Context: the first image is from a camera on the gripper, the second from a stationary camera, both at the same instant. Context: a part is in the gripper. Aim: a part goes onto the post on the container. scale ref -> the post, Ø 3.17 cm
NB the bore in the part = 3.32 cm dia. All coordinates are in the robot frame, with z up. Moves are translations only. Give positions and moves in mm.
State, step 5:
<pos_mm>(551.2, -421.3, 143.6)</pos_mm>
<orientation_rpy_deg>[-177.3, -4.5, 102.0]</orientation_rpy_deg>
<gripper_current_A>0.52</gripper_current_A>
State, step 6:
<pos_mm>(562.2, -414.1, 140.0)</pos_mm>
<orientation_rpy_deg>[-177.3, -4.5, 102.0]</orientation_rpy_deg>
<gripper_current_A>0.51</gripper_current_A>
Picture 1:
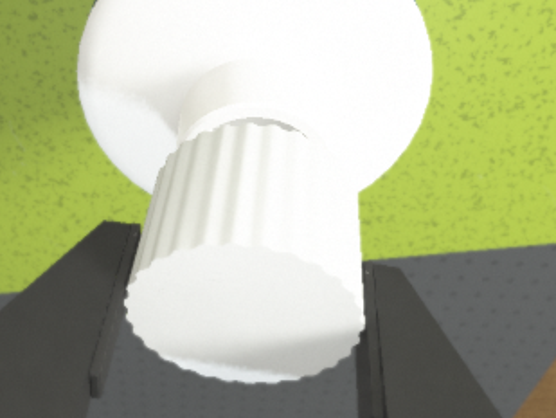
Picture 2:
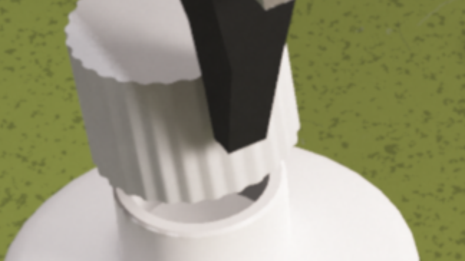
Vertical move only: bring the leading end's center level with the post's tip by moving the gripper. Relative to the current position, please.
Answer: (0.0, 0.0, -9.3)
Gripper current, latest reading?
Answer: 0.51 A
